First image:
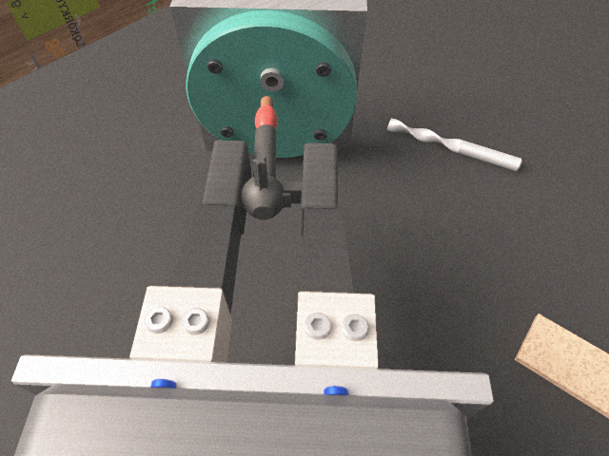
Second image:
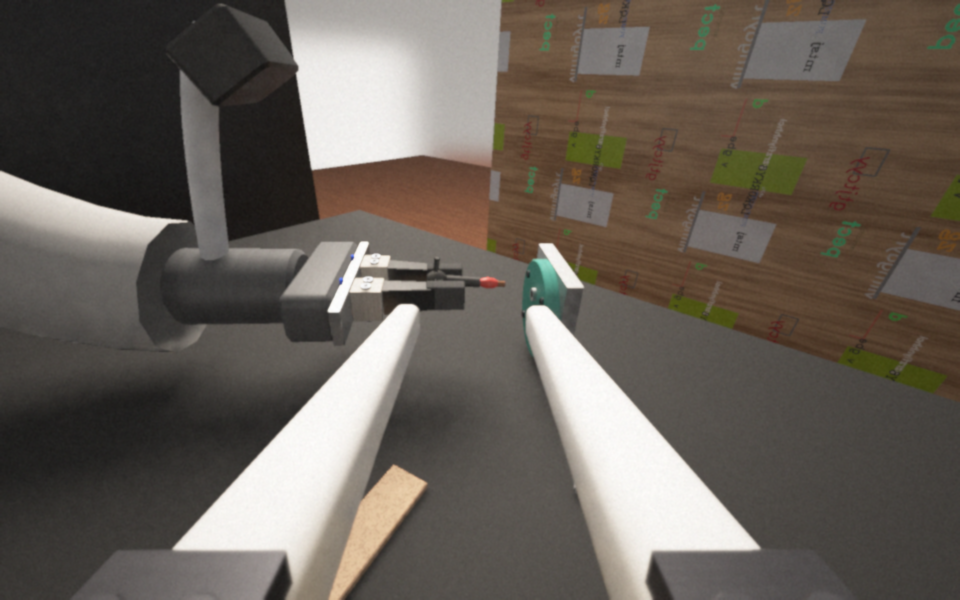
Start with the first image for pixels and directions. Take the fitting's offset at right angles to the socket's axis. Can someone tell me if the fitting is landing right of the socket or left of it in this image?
It's landing left of it.
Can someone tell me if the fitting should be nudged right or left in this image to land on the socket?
It should be nudged right.
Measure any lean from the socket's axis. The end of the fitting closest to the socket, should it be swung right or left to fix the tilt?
It should be swung right.
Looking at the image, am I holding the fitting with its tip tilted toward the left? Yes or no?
Yes
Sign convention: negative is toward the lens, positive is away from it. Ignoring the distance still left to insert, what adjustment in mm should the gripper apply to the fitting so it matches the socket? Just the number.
7.7
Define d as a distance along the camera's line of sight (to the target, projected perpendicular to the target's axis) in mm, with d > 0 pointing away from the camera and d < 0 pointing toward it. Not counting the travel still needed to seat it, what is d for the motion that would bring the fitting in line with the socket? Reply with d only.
7.7
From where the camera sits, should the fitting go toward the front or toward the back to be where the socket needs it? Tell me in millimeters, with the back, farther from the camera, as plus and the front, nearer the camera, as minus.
+7.7 mm
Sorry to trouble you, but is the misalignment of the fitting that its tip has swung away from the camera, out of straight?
Yes
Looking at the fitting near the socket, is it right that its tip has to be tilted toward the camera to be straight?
Yes
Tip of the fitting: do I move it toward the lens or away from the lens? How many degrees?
Toward the lens, 7°
